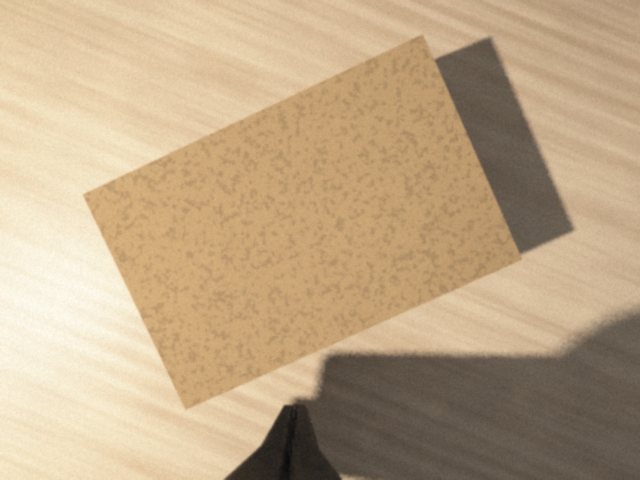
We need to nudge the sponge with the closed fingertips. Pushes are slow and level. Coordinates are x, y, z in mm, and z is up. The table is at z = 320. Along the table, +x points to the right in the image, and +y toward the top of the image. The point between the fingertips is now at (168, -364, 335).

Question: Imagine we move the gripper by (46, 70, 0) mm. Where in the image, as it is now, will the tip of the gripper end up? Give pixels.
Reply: (436, 216)

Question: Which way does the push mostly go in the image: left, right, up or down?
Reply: up

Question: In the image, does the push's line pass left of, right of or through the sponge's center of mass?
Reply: Right of it

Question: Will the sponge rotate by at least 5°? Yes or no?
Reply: Yes
